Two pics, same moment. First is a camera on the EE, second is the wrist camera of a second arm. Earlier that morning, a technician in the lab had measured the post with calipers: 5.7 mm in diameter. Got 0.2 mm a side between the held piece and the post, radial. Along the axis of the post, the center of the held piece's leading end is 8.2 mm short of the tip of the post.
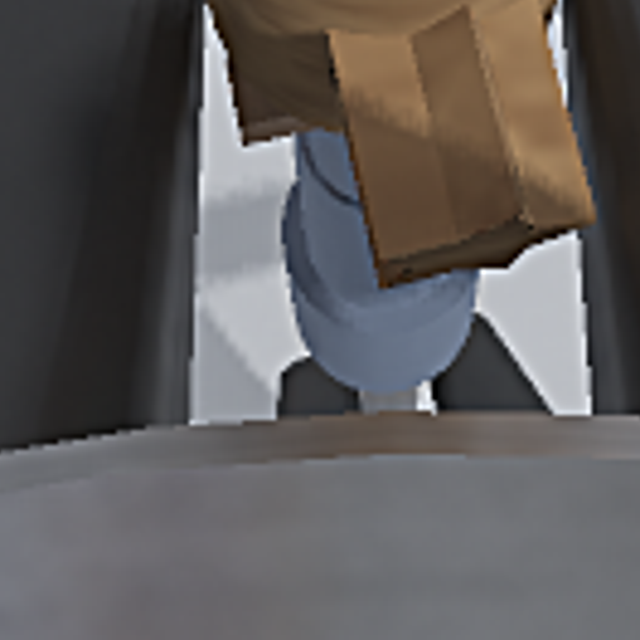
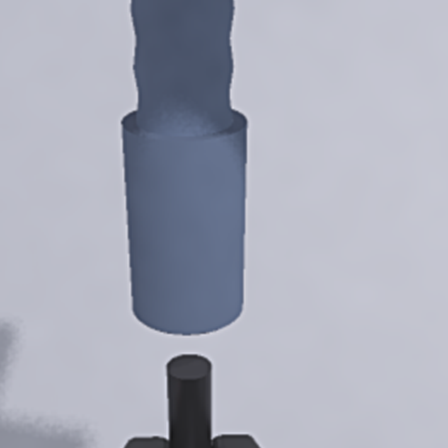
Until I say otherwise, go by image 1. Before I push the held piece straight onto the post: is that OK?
Yes. It's lined up and straight, so push it straight on.
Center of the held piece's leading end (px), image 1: (383, 299)
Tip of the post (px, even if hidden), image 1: (384, 321)
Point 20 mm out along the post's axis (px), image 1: (383, 263)
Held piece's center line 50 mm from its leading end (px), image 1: (383, 108)
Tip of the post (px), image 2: (189, 366)
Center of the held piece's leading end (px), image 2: (187, 307)
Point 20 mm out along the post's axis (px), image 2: (186, 213)
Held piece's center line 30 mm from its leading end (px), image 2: (183, 39)
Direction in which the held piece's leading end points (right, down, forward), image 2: [0.00, 0.83, 0.55]
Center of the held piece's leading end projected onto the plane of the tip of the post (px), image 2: (188, 366)
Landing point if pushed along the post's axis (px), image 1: (384, 321)
